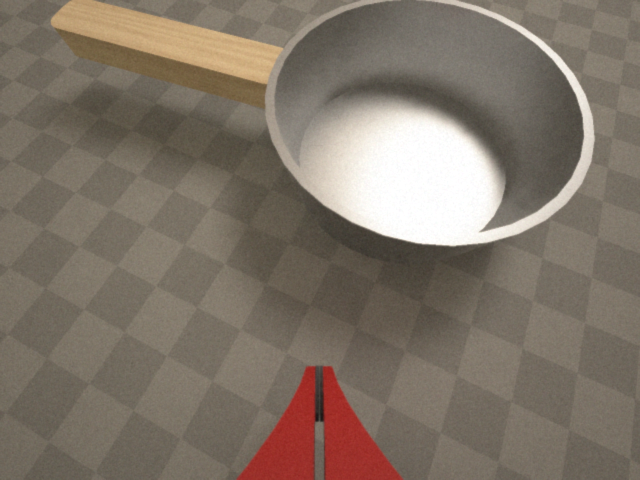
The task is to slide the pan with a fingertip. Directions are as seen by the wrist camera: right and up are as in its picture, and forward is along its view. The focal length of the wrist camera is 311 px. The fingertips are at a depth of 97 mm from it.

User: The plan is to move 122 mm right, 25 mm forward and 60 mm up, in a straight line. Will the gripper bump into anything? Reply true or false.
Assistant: false
